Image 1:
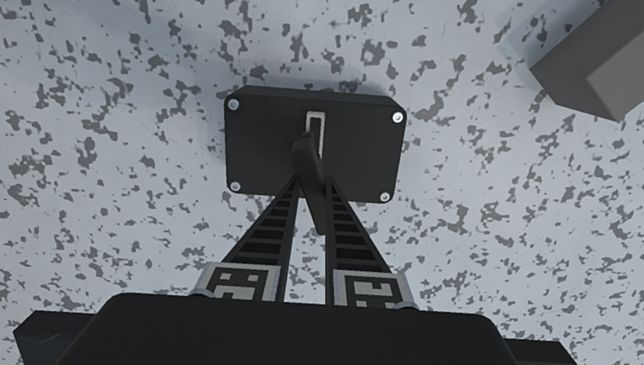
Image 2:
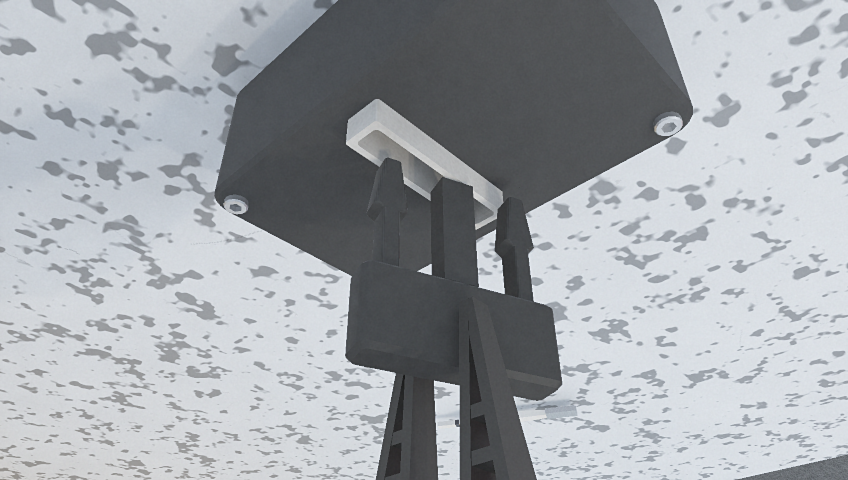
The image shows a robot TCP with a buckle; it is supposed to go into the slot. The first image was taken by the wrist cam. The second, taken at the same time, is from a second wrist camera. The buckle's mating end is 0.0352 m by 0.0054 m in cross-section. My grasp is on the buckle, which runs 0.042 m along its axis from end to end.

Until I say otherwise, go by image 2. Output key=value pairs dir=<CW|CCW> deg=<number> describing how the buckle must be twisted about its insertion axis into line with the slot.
dir=CW deg=21
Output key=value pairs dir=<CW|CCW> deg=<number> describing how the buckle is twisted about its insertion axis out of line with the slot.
dir=CCW deg=21
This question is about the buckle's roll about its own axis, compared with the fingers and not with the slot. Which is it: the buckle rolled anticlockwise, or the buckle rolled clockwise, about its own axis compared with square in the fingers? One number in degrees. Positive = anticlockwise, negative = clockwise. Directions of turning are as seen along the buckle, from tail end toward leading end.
21
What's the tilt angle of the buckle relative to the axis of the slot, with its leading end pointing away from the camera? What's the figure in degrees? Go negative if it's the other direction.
0
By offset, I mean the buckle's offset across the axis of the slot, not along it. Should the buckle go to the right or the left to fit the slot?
It should go to the left.
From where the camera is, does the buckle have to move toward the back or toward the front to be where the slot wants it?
front
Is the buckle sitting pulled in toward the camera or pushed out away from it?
Pushed out away from the camera, 2.1 mm.
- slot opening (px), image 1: (313, 152)
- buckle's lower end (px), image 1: (316, 160)
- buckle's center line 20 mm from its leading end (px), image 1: (315, 174)
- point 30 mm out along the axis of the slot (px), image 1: (311, 173)
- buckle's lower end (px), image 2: (451, 187)
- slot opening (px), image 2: (430, 180)
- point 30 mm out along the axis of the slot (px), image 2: (431, 308)
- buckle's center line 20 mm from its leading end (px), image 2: (454, 268)
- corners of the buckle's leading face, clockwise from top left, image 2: (386, 156), (523, 200), (510, 215), (375, 173)
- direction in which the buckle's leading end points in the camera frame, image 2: [0.00, -0.81, 0.59]
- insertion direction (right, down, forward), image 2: [0.00, -0.81, 0.59]
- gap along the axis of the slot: 0.01 cm
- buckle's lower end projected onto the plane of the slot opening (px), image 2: (451, 186)
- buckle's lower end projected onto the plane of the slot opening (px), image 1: (316, 160)
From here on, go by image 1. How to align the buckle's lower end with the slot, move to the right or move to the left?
left
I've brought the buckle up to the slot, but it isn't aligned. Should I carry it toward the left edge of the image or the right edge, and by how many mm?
The left edge, 1.9 mm
